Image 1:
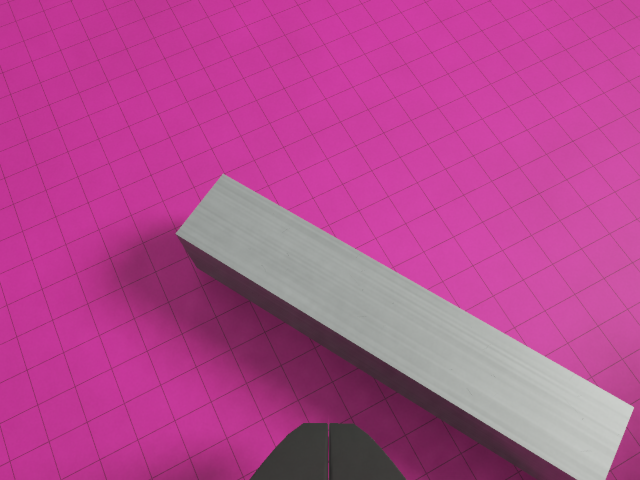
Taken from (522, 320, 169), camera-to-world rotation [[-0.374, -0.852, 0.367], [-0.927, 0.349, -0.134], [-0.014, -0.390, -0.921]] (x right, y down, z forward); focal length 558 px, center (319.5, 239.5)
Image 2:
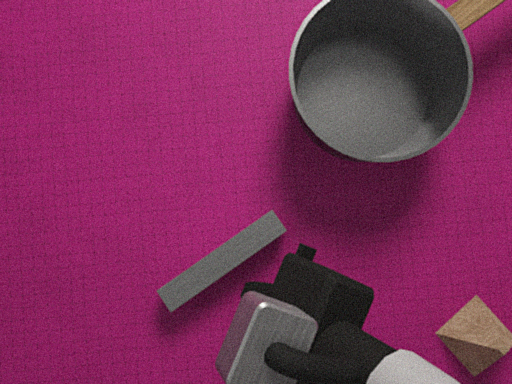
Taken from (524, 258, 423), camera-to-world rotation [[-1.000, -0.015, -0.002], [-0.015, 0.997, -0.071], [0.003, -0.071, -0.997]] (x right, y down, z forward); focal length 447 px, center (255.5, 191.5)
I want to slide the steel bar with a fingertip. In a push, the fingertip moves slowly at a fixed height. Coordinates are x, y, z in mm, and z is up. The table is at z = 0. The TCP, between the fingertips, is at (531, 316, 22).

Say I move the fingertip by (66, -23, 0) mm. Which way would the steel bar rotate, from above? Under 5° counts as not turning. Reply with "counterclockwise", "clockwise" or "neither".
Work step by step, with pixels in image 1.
The push goes from (328, 434) to (315, 187).
In image 1, it goes mostly up.
The center of mass is at (384, 327). Projected to the push's height, it's at (387, 320).
The push's line passes left of the center of mass.
Pushing up, left of the center of mass, turns it clockwise.
Answer: clockwise

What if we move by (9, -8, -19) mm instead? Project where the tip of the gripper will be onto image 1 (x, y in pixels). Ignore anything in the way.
(341, 398)
